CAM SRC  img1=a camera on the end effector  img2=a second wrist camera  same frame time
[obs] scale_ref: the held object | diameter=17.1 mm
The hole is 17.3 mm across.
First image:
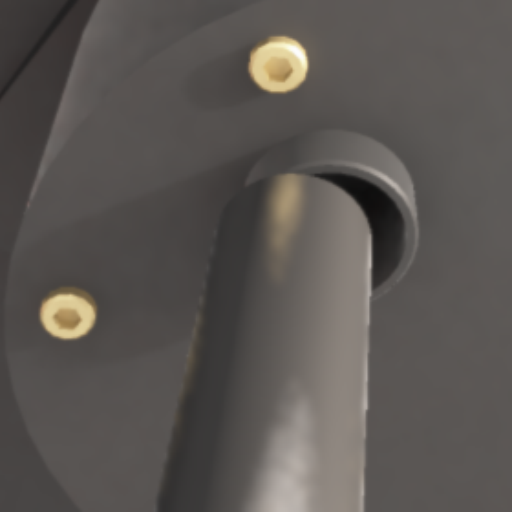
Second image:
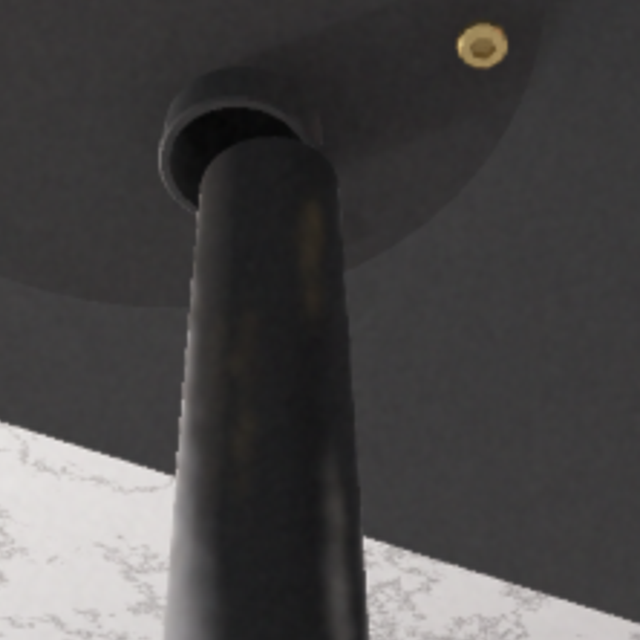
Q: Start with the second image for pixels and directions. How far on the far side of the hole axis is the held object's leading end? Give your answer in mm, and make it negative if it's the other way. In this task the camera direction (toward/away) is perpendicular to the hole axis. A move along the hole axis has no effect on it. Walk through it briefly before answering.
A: The second image: tip at [270, 192], hole at [239, 164]
The first image: tip at [293, 242], hole at [329, 239]
Let g be the gap along the axis, d the offset away from the second image's camera, and s the offset to the right in the second image
s ≈ 4.2 mm
In the second image it looks 2.9 mm out along the axis: 0.59 g + 0.81 d - 0.02 s = 2.9
In the first image it looks 0.2 mm out along the axis: 0.56 g - 0.82 d - 0.14 s = 0.2
Solving: g = 3.3 mm, d = 1.3 mm
Answer: 1.3
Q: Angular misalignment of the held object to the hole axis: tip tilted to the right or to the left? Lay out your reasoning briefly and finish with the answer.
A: Tip at [270, 192]
50 mm back along its center line: [267, 545]
If it were straight, that would be at [234, 534]
The difference has a component of 34.8 px to the right
At about 11.28 px/mm, that's 34.8 / 11.28 = 3.1 mm
Its tail end leans asin(3.1 / 50) = 4° that way, so its tip points to the left
Answer: left
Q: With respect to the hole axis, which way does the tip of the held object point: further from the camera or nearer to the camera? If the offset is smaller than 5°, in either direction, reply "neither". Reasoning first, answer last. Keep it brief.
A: Tip at [270, 192]
50 mm back along its center line: [267, 545]
If it were straight, that would be at [234, 534]
The difference has a component of 9.8 px further from the camera
At about 7.57 px/mm, that's 9.8 / 7.57 = 1.3 mm
Its tail end leans asin(1.3 / 50) = 1° that way, so its tip points nearer to the camera
Answer: neither
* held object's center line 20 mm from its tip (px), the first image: [279, 355]
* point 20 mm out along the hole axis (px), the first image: [332, 353]
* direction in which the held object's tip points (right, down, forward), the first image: [-0.03, -0.37, 0.93]
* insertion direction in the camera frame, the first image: [-0.08, -0.40, 0.91]
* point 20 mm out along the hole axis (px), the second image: [223, 270]
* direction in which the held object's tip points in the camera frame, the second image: [-0.13, -0.52, 0.84]
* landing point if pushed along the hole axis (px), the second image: [271, 176]
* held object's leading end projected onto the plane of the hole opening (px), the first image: [293, 225]
